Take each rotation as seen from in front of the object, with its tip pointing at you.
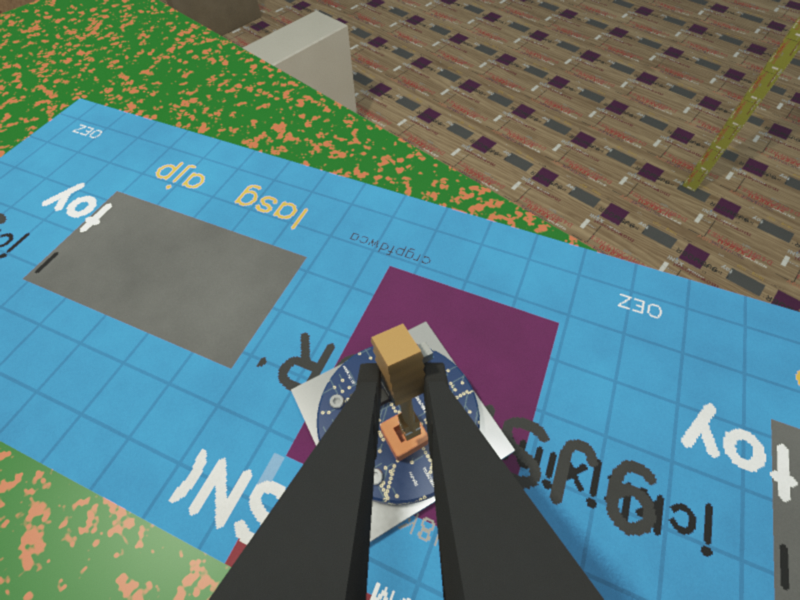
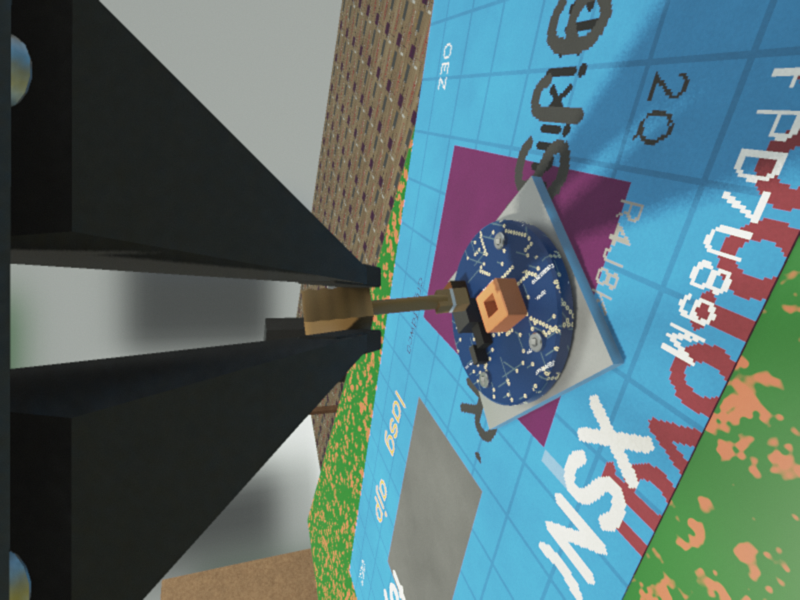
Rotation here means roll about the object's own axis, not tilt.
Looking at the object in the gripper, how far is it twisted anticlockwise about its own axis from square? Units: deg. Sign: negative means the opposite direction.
-25

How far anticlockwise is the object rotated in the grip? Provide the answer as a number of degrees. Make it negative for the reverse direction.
-25

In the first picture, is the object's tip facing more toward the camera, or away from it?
away
